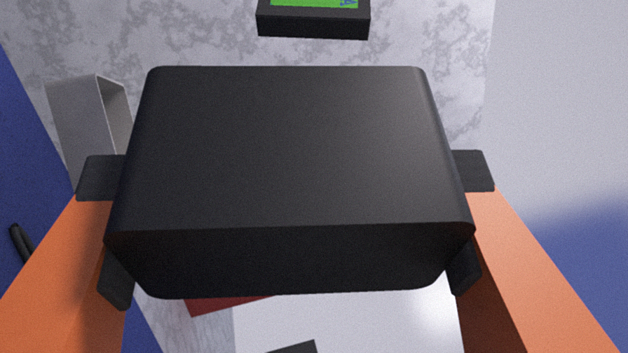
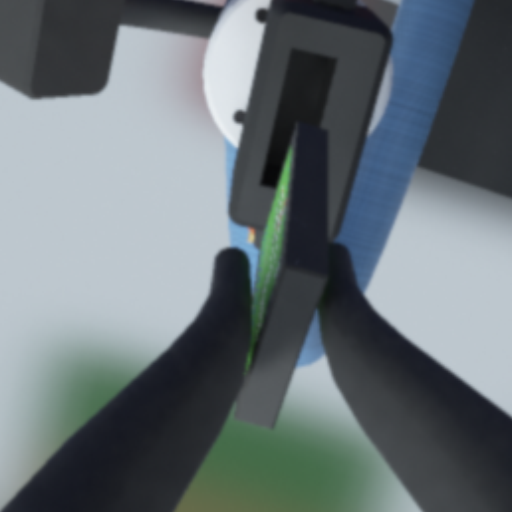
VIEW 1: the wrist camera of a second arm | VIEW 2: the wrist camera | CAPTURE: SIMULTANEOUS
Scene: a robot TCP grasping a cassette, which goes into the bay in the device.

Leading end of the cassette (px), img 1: (312, 29)
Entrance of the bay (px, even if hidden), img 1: (283, 102)
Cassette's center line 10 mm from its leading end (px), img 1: (314, 7)
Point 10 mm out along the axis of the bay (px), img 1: (283, 73)
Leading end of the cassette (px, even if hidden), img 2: (293, 188)
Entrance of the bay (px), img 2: (297, 123)
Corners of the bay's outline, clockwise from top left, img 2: (292, 48), (338, 58), (303, 194), (259, 184)
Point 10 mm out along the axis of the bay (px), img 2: (299, 133)
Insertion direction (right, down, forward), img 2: [0.01, -0.39, 0.92]
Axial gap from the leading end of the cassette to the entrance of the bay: 28 mm
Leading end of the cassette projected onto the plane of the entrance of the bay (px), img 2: (289, 155)
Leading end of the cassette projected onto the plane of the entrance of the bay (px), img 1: (319, 101)

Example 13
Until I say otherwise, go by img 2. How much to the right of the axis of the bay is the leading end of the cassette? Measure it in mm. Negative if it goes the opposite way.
-2

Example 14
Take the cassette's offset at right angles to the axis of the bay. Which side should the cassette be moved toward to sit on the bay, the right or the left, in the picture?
right

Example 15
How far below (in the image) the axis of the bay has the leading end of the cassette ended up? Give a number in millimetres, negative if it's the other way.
8

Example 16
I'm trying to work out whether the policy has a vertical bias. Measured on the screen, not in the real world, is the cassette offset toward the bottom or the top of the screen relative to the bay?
Bottom

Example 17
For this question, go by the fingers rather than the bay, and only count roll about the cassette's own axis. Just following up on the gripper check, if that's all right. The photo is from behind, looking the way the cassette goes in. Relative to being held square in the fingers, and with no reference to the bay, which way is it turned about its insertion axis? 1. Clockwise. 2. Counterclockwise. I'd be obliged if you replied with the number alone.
1

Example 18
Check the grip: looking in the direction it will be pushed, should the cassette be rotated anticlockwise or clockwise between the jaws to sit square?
It should be rotated anticlockwise between the jaws.

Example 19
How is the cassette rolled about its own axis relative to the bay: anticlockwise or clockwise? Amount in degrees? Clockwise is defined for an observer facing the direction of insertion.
Clockwise, 2.7°

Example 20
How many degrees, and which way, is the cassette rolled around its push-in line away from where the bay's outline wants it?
2.7° clockwise.

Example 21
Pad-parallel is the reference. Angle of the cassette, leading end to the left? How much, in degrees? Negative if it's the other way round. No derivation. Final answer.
-3.9

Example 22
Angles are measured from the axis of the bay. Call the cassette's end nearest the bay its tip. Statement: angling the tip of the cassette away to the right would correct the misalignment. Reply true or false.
false

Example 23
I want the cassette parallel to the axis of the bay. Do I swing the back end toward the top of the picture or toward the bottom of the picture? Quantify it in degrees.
Up, 5.8°

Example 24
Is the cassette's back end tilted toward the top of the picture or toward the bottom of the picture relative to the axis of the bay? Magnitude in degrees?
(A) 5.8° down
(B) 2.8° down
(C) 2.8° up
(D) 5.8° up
A

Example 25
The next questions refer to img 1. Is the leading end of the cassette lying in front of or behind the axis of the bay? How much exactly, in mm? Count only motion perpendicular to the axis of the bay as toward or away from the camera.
Behind, 1 mm
